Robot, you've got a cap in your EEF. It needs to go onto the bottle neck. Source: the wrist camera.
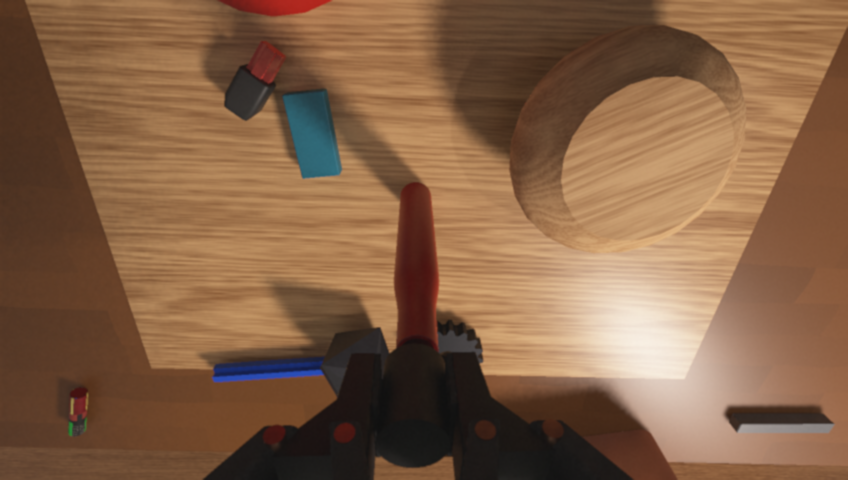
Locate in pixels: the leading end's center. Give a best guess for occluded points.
(414, 366)
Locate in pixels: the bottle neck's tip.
(417, 352)
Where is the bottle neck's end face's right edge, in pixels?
(438, 351)
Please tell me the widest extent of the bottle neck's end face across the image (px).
43
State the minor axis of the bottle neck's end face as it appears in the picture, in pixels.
33
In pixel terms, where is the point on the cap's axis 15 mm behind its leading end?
(413, 408)
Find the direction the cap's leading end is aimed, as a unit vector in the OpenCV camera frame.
[0.00, -0.46, 0.89]
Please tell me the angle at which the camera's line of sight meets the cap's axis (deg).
44.4
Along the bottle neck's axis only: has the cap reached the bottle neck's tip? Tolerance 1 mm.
No
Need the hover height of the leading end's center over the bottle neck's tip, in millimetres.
6.7
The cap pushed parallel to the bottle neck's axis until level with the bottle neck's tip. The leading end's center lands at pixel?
(414, 350)
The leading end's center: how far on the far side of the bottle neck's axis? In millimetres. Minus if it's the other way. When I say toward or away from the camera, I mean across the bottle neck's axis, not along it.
-0.7
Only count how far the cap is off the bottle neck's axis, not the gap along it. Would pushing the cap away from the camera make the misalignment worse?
No
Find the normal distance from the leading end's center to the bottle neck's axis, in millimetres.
1.0
